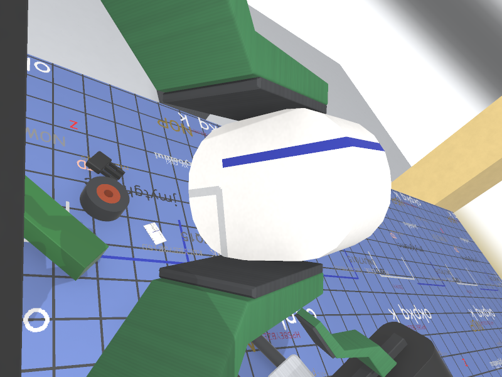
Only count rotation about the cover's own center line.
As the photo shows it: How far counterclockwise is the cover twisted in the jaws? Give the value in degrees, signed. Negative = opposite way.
7

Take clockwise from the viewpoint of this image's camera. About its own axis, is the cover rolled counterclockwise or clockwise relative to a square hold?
counterclockwise
